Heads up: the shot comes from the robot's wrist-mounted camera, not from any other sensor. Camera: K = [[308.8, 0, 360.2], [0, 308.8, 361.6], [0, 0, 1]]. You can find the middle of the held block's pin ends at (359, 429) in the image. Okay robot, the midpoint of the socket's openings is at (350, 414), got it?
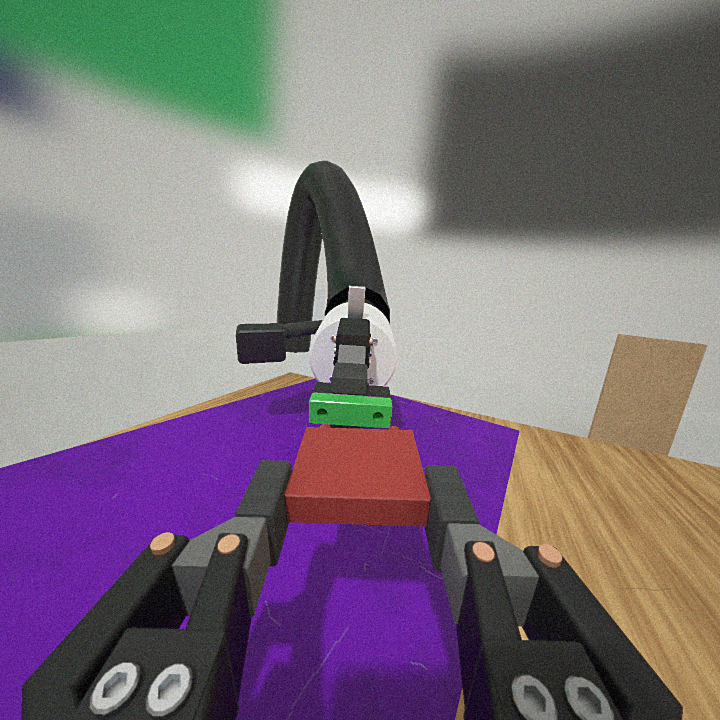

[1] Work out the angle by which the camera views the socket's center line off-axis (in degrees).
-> 31°
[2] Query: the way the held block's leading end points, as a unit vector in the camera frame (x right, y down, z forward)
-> [0.01, -0.34, 0.94]
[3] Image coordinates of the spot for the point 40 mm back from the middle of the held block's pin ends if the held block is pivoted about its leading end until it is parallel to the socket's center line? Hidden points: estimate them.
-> (356, 500)
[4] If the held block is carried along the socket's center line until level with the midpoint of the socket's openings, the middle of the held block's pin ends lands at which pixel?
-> (360, 399)
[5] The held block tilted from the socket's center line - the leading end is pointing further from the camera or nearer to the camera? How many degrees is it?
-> Further, 2°
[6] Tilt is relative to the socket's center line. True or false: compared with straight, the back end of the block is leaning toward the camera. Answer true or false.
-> true
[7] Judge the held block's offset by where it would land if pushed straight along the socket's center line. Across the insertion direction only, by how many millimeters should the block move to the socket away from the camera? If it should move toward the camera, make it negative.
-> +9.7 mm
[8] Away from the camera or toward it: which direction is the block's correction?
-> Away from the camera.
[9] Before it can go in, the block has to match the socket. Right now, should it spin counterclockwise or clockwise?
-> clockwise
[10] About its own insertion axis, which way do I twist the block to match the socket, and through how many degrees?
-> Clockwise, through 2 degrees.
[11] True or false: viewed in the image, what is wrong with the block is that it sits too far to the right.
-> True
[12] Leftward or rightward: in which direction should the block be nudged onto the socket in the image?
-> Leftward
